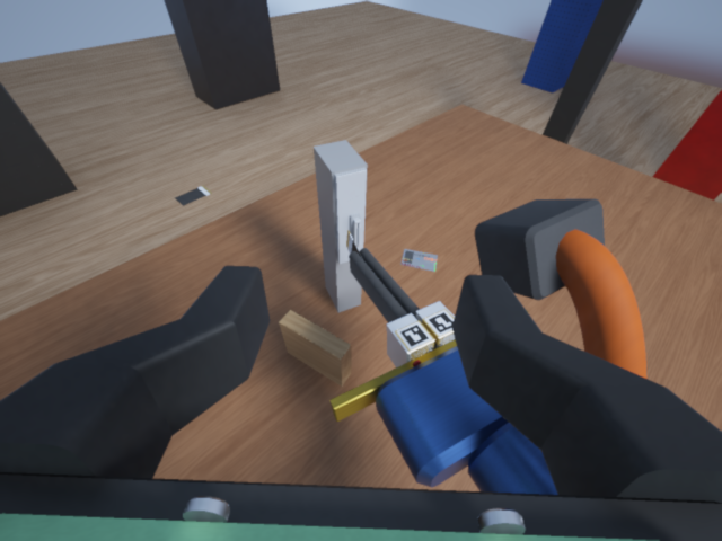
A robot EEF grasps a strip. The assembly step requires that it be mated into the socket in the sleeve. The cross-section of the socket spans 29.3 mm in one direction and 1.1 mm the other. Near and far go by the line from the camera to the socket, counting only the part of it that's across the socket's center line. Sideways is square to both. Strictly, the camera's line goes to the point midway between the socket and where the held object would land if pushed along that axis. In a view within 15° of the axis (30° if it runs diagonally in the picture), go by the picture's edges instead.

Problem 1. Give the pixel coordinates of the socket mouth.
[357, 236]
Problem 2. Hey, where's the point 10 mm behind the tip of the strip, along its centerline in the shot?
[351, 248]
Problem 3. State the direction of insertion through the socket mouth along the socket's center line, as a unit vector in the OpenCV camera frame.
[-0.42, -0.69, 0.59]
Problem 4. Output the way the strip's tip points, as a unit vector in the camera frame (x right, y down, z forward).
[-0.42, -0.85, 0.31]
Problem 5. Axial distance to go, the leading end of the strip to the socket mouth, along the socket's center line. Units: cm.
0.5 cm
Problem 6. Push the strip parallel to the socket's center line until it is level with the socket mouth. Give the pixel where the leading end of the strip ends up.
[345, 234]
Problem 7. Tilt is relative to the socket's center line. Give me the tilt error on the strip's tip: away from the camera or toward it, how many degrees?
Toward the camera, 18°
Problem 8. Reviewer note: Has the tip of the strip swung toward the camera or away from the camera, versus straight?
The tip has swung 18° toward the camera.
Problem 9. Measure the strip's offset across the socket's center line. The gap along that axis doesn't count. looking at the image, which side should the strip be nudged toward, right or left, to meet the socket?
right
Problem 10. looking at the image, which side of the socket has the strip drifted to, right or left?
left
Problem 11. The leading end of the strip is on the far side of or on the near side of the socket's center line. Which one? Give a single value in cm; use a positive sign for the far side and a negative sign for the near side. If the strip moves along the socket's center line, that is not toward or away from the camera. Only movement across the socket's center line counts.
-1.0
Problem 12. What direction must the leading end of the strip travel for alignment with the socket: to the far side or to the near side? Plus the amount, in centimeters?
1.0 cm to the far side
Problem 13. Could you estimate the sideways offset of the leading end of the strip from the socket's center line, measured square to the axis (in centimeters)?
1.4
